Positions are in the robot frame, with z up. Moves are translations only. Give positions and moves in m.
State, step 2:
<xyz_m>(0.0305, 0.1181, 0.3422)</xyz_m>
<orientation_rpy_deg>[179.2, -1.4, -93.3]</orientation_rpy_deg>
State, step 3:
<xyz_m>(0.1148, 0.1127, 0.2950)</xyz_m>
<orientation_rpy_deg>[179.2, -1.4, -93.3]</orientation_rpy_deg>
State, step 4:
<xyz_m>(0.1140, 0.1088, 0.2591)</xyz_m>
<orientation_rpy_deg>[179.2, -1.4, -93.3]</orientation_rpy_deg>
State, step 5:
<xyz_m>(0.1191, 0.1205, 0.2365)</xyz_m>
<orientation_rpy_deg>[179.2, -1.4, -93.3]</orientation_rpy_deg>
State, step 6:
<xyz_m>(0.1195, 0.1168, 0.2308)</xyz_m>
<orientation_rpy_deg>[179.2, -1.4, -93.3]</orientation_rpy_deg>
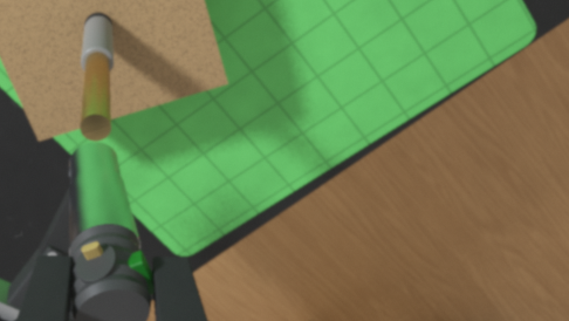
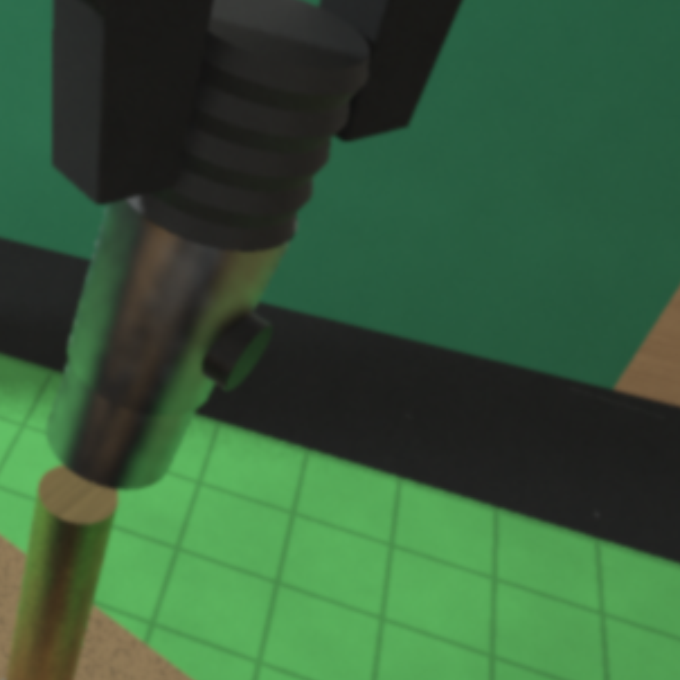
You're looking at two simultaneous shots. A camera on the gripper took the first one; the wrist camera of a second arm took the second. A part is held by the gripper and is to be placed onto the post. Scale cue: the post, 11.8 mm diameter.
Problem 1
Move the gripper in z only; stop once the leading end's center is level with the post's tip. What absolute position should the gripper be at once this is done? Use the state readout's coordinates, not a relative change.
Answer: (0.1195, 0.1168, 0.2164)
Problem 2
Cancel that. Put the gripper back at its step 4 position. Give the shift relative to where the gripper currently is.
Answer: (-0.0055, -0.0080, 0.0283)
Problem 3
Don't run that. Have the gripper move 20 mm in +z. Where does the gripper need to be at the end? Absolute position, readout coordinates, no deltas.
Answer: (0.1195, 0.1168, 0.2508)
